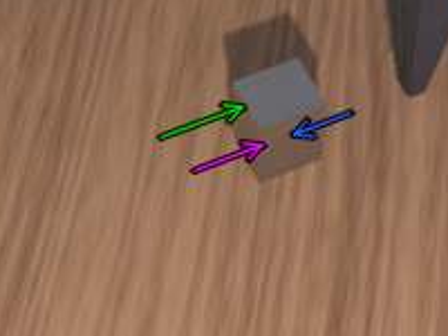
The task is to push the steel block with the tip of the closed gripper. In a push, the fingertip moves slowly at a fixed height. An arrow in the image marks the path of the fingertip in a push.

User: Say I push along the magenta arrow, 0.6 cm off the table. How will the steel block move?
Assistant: It slides along with almost no turn.

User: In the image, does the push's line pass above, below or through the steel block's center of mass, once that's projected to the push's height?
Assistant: Through it

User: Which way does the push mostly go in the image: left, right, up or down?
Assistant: right

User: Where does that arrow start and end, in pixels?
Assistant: From (193, 170) to (262, 145)
